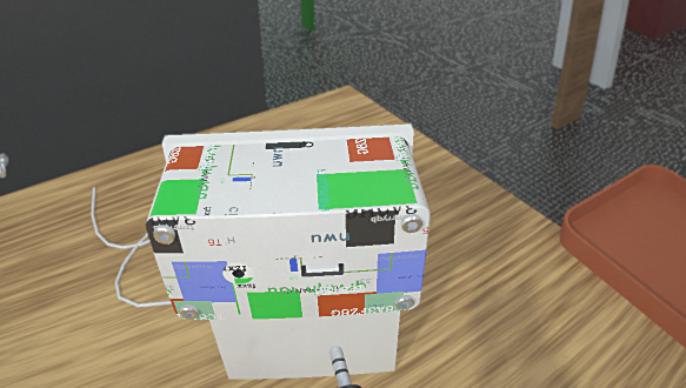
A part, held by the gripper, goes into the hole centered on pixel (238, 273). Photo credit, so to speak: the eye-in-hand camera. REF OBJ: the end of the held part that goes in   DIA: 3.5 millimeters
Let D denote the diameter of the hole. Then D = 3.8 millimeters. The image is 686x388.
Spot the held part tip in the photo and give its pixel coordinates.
(335, 348)
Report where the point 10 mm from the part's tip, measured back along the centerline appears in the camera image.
(343, 379)
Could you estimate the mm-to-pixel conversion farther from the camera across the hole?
2.3
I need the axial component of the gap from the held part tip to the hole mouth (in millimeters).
26
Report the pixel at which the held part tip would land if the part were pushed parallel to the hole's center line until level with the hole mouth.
(329, 277)
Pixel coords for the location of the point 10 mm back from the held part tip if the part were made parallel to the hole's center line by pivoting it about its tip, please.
(337, 380)
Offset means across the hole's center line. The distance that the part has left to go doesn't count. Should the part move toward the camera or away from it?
toward
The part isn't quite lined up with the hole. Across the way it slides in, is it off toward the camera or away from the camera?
away
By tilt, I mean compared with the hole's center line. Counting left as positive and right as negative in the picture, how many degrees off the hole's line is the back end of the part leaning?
-8°
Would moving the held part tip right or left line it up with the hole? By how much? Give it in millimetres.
27 mm left
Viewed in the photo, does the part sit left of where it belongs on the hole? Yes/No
No
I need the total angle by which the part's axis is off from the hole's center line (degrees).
8
